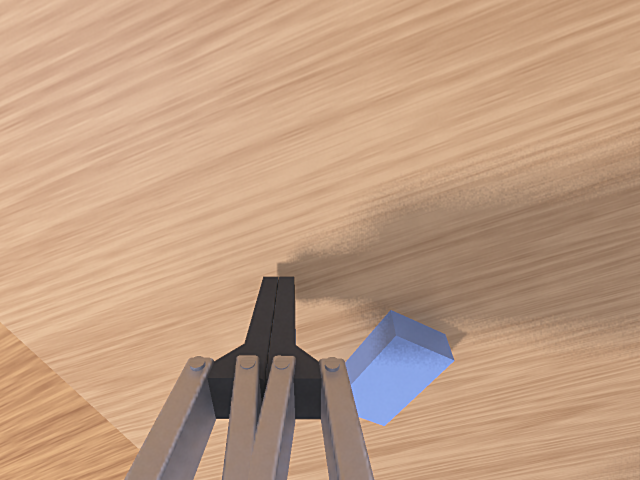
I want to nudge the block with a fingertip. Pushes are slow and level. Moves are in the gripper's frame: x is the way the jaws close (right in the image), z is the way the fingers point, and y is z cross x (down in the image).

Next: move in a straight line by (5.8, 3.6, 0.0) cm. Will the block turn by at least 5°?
Yes
